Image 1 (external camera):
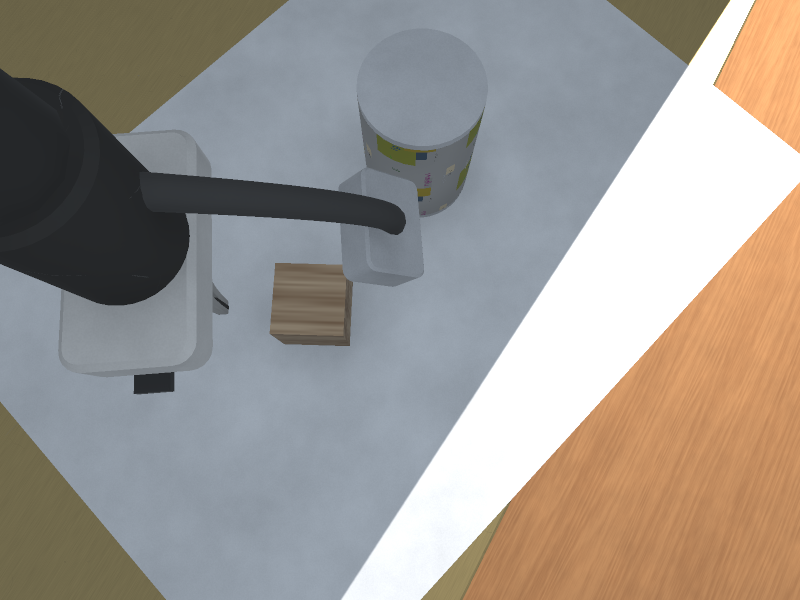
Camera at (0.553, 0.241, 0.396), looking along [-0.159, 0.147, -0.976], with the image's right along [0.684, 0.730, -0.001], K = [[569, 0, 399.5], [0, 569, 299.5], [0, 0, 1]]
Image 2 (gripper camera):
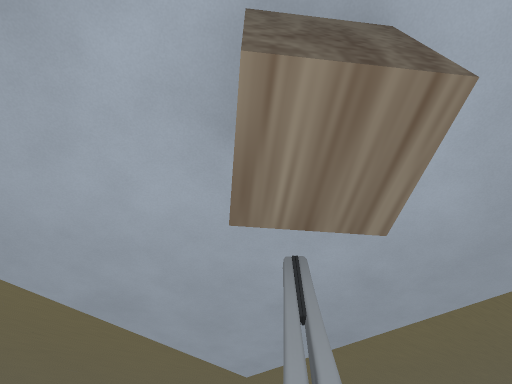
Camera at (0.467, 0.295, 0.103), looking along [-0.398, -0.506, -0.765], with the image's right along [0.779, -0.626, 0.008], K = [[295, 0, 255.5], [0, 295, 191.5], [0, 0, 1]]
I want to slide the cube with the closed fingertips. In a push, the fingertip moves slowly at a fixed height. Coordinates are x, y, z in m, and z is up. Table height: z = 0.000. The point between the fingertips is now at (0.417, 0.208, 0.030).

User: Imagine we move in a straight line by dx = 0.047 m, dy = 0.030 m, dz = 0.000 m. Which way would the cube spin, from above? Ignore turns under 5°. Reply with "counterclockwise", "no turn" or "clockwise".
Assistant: counterclockwise

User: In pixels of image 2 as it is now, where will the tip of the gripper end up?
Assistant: (370, 149)

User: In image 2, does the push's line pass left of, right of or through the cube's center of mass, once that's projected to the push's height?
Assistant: Right of it

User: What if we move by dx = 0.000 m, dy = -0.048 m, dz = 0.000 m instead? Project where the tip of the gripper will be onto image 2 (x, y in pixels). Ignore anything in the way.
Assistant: (349, 307)

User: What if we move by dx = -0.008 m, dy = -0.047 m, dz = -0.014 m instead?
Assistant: (327, 286)

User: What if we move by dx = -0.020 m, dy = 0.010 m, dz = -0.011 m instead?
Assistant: (242, 246)
